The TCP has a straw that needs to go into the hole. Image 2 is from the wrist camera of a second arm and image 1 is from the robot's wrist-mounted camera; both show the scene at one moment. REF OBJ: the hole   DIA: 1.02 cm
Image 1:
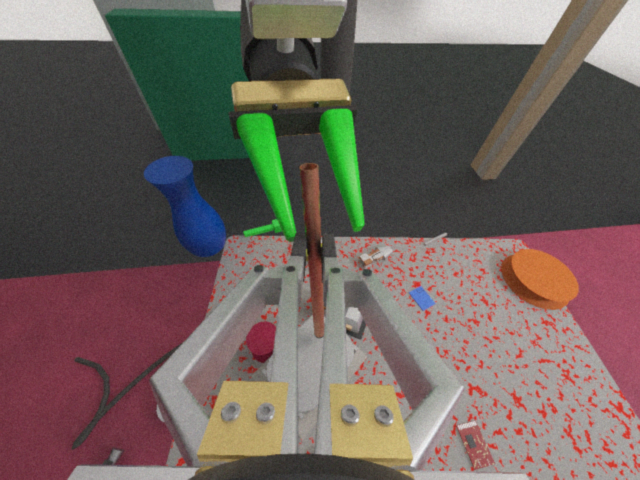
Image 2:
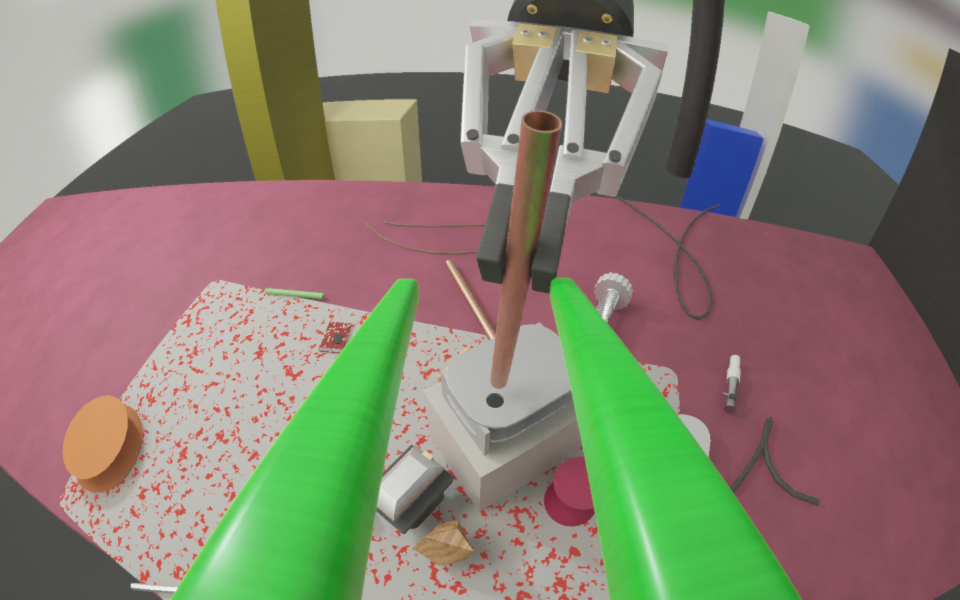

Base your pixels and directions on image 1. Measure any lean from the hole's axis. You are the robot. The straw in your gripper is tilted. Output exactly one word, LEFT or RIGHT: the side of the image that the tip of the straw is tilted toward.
RIGHT
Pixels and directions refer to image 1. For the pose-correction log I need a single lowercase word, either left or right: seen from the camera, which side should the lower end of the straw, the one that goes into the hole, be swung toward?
left
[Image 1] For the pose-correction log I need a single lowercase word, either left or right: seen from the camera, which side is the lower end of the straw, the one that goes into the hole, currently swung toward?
right
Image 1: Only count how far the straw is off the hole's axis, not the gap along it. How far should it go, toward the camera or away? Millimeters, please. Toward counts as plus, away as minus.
-4 mm
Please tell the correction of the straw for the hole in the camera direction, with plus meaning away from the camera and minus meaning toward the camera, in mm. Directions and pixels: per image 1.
+4 mm
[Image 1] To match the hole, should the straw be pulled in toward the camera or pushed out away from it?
Pushed out
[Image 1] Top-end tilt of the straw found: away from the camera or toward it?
The top end is tilted 12° away from the camera.
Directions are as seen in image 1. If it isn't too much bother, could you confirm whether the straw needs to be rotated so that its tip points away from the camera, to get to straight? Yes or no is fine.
Yes
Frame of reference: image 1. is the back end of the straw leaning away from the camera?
yes
